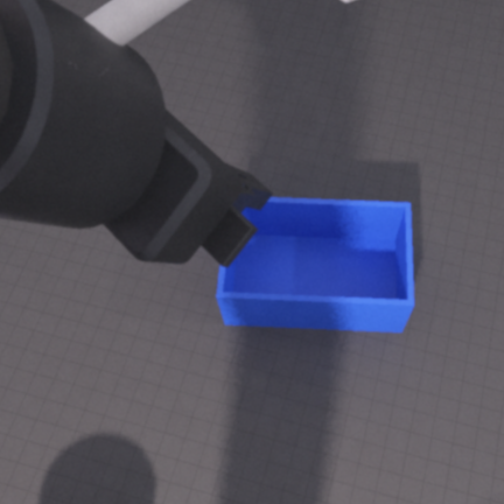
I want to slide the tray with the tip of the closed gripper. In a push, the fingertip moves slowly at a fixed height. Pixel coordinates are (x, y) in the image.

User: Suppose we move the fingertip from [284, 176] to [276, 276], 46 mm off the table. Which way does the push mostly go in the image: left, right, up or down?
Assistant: down

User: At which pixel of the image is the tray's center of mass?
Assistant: [315, 268]

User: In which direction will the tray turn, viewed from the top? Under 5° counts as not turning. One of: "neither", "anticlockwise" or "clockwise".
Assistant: anticlockwise
